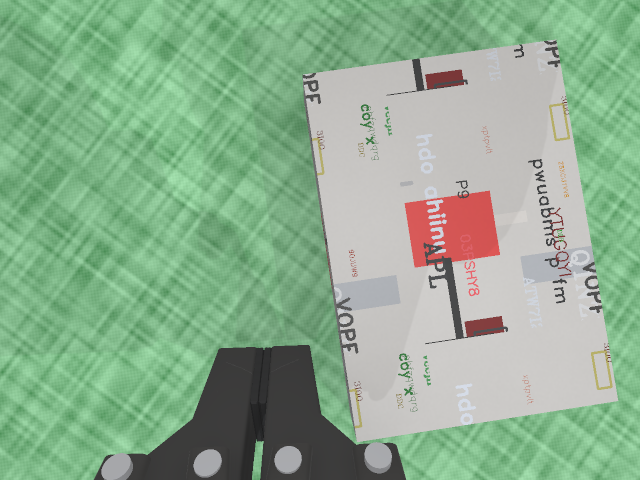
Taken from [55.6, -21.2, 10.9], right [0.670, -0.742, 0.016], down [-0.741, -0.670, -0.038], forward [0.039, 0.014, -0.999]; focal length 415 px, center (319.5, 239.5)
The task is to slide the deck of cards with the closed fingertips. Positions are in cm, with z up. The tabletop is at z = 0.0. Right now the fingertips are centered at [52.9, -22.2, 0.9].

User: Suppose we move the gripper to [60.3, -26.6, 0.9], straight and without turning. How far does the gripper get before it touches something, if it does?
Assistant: About 0.7 cm
